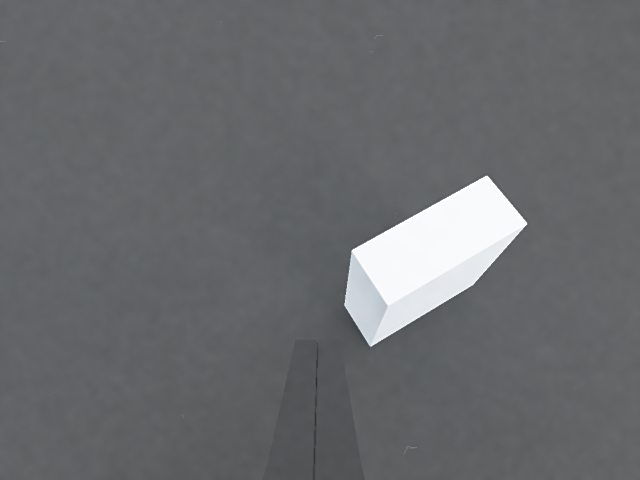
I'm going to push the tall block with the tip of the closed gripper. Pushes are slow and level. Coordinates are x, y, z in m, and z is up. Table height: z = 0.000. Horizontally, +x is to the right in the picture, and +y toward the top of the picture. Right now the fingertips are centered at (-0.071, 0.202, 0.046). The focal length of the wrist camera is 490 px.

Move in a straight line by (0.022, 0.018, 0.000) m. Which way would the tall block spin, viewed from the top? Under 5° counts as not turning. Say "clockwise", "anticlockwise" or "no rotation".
no rotation

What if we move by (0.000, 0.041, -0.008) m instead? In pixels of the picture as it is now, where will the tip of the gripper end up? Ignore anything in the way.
(318, 241)
